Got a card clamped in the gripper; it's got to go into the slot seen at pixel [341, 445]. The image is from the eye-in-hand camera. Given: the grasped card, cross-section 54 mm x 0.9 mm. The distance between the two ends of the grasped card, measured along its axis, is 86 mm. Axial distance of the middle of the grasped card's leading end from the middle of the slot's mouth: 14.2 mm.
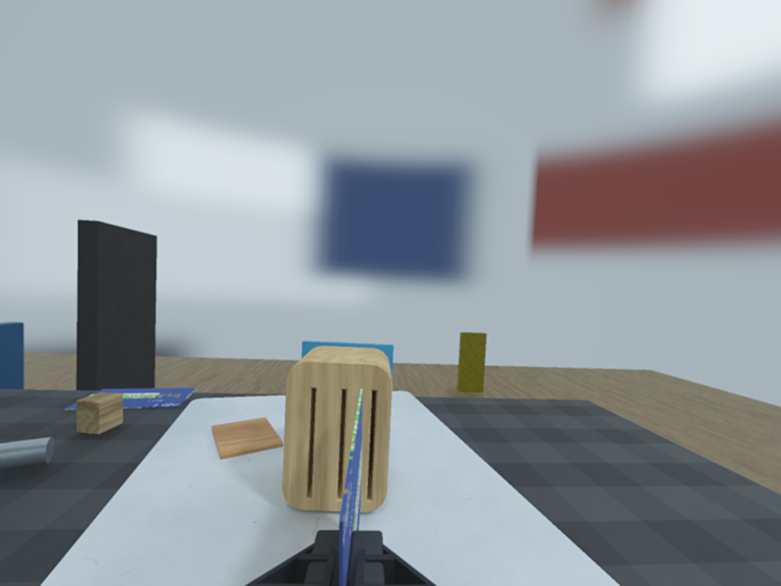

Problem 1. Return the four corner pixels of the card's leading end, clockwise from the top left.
(360, 391), (362, 391), (360, 503), (358, 502)

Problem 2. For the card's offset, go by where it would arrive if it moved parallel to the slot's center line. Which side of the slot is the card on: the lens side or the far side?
the lens side

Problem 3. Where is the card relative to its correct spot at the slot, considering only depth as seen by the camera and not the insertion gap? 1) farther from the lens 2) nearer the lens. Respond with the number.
2

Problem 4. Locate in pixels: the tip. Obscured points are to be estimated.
(360, 447)

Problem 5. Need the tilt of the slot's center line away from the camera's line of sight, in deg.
26

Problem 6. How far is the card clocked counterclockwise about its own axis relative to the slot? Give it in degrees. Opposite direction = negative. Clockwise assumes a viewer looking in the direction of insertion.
+2

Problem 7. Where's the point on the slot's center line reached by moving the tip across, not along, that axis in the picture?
(338, 459)

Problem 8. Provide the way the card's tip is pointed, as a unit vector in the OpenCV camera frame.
[-0.01, -0.04, 1.00]

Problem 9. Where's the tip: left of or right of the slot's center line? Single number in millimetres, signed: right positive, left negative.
+9

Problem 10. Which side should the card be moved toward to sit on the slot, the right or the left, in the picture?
left

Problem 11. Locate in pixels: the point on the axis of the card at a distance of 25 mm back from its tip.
(357, 479)

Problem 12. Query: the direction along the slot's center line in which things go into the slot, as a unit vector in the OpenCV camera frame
[-0.01, -0.04, 1.00]

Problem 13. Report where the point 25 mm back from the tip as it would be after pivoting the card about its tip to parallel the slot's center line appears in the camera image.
(357, 479)

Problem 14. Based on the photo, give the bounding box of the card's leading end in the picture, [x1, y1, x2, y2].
[358, 391, 362, 503]

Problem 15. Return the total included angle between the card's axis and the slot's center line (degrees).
0
